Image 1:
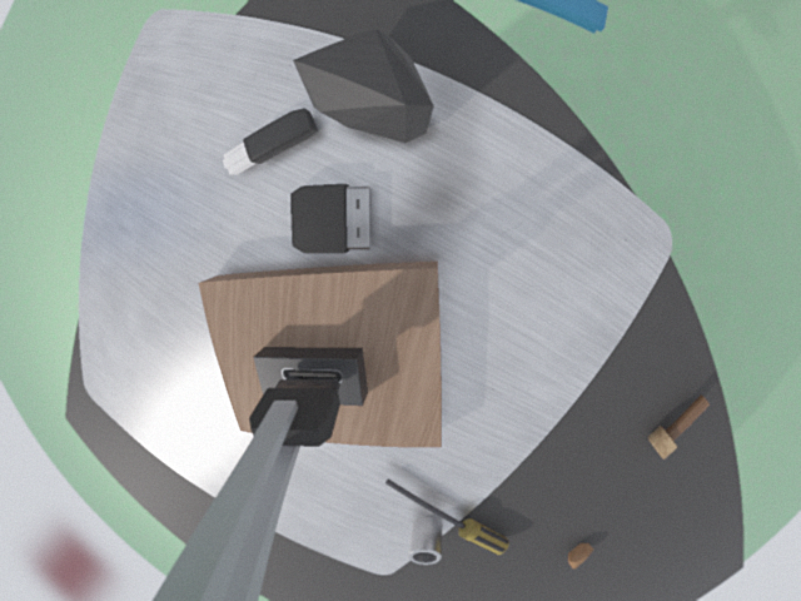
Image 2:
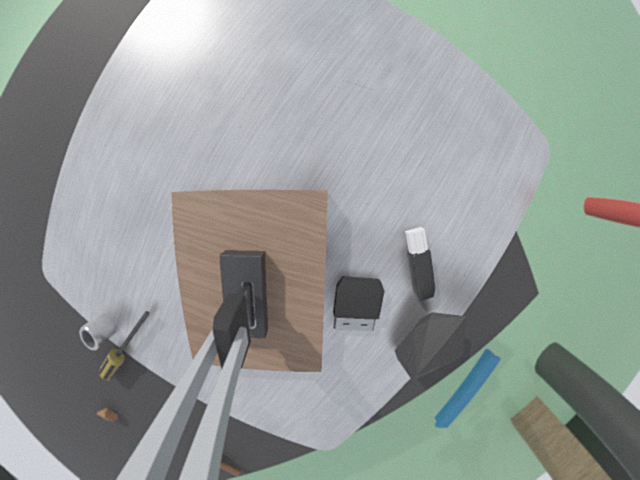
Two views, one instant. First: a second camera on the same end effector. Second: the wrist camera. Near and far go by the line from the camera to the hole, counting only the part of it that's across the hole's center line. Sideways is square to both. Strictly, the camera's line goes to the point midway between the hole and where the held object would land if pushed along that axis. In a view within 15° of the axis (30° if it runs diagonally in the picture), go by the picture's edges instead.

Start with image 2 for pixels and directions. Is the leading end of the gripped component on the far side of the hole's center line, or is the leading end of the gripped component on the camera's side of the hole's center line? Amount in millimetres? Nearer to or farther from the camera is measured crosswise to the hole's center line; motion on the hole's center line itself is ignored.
Far side, 0.9 mm
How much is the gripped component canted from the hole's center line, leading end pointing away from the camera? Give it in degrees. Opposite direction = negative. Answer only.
-7
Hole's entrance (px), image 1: (311, 375)
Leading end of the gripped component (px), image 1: (308, 383)
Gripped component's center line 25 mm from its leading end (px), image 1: (294, 416)
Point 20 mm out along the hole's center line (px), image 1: (295, 398)
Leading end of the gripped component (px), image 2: (244, 308)
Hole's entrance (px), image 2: (248, 305)
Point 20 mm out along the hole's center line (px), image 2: (241, 321)
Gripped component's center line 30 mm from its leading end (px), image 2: (229, 341)
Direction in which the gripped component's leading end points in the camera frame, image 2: [0.01, -0.32, 0.95]
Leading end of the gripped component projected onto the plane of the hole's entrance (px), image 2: (246, 305)
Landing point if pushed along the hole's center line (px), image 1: (312, 378)
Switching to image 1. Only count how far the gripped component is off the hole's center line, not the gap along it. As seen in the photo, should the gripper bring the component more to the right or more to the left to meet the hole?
It should bring it more to the left.
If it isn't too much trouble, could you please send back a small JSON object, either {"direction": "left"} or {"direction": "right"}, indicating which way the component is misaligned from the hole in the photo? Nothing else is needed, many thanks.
{"direction": "right"}
